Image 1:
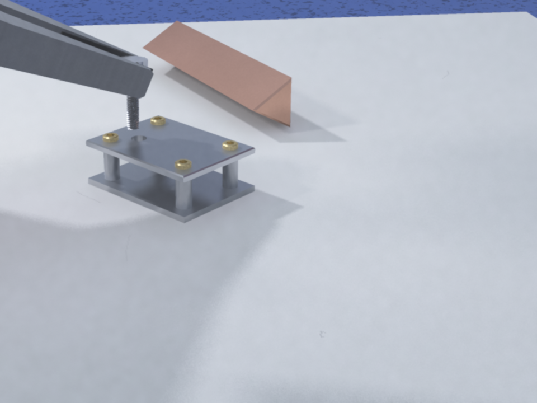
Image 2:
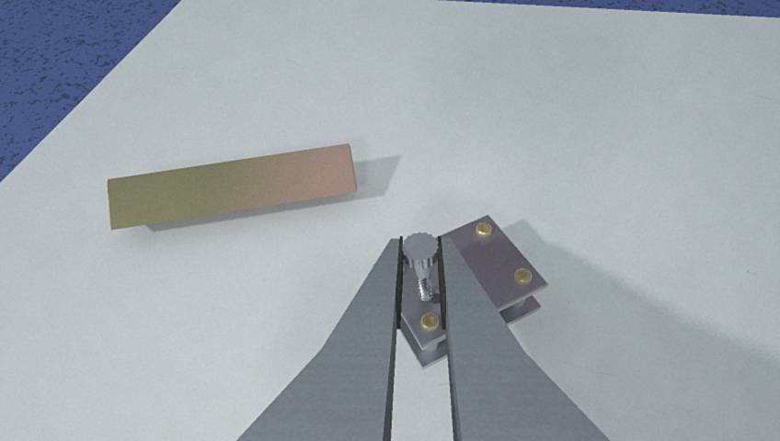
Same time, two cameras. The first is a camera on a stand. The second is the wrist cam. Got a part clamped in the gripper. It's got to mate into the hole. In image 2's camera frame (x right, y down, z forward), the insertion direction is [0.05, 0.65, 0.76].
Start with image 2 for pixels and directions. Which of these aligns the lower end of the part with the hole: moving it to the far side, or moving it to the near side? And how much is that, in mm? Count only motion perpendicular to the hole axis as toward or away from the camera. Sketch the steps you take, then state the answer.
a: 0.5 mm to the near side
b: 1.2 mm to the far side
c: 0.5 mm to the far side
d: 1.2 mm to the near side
Image 2: tip at (425, 295), hole at (435, 296)
Image 1: tip at (133, 128), hole at (138, 138)
Let g be the gap along the axis, d the offset away from image 2's camera, and s the offset to the right in image 2
s ≈ -2.7 mm
In image 2 it looks 0.2 mm out along the axis: 0.53 g + 0.85 d + 0.01 s = 0.2
In image 1 it looks 3.1 mm out along the axis: 0.93 g + 0.07 d - 0.35 s = 3.1
Solving: g = 2.4 mm, d = -1.2 mm
So: b
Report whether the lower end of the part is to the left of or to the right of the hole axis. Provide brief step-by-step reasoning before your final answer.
Tip at (425, 295), hole at (435, 296)
Gap along the axis ≈ 2.4 mm
Pushed straight in, it lands at (425, 299)
Its miss has a component of 9.2 px left
Scale that way ≈ 3.42 px/mm
Offset = 9.2 / 3.42 = 2.7 mm
So: Left
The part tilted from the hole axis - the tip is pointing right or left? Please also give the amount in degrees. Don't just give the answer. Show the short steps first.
Tip at (425, 295)
20 mm back along its center line: (420, 251)
If it were straight, that would be at (426, 254)
The difference has a component of 5.7 px left
At about 3.86 px/mm, that's 5.7 / 3.86 = 1.5 mm
Its top leans asin(1.5 / 20) = 4° that way, so its tip points right
So: 4° right
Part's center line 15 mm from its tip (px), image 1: (132, 82)
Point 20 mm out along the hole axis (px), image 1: (136, 77)
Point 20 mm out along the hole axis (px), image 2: (436, 256)
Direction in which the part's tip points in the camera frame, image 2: [0.12, 0.68, 0.73]
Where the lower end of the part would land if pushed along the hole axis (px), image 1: (133, 135)
